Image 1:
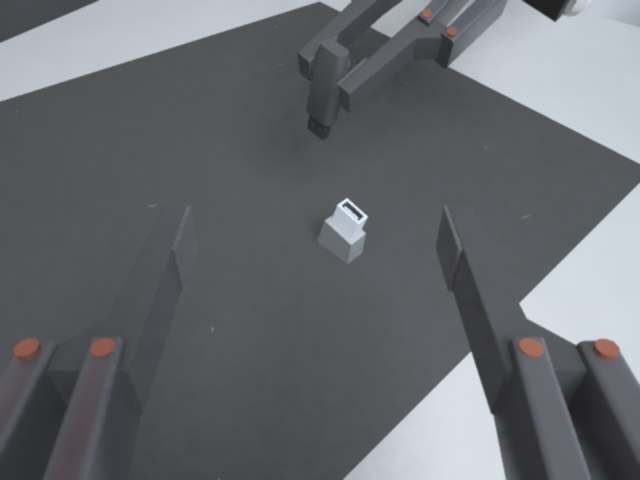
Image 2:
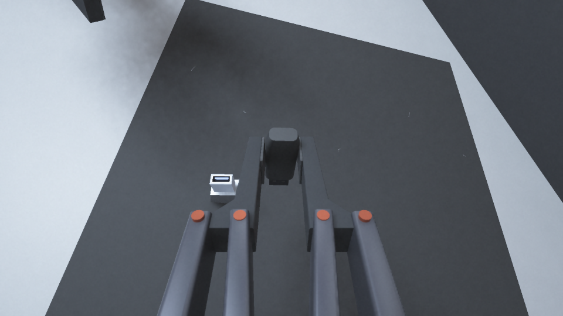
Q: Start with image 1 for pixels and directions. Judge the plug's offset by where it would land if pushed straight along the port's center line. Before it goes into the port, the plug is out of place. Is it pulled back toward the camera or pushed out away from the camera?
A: Pushed out
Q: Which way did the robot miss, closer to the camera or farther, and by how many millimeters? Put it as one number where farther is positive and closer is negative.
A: +28 mm
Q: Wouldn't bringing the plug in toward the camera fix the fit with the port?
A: Yes
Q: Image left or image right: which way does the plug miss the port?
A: Image left
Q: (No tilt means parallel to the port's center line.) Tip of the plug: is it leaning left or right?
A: Right.
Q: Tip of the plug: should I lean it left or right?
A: Left.
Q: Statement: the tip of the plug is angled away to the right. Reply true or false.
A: true
